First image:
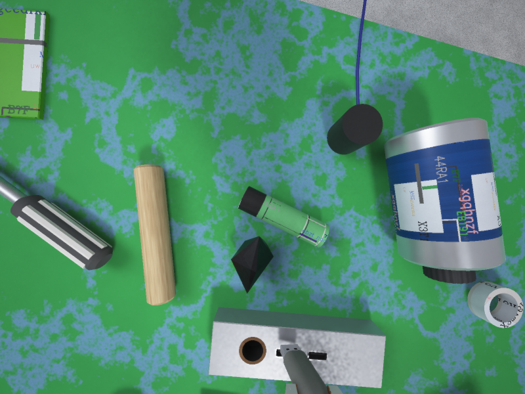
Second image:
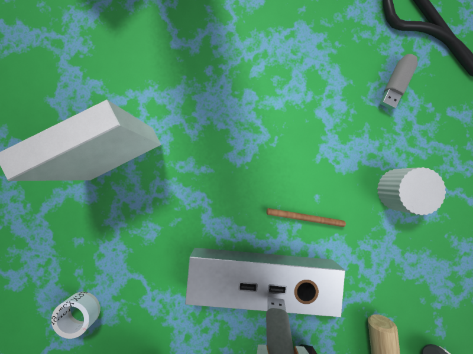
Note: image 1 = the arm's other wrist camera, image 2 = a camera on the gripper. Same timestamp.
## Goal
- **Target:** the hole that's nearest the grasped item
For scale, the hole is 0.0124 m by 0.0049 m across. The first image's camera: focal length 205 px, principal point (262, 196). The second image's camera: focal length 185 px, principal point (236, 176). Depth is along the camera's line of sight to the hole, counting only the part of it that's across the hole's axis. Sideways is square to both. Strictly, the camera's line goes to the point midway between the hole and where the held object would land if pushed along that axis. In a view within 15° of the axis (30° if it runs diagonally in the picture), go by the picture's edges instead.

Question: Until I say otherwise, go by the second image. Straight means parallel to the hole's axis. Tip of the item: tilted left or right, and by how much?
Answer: Right by 11°
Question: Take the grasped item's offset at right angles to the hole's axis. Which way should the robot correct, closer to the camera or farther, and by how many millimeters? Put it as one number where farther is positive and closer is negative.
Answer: -5.0 mm
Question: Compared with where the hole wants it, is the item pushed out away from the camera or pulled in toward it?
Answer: Pushed out
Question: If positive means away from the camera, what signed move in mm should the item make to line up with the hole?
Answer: -5.0 mm
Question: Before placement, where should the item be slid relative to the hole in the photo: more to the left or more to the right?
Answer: It should be slid more to the right.
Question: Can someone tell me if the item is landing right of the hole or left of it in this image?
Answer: It's landing left of it.
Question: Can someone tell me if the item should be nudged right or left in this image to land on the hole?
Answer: It should be nudged right.
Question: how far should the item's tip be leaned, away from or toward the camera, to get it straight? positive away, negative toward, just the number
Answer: +5°
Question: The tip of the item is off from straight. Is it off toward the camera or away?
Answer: toward
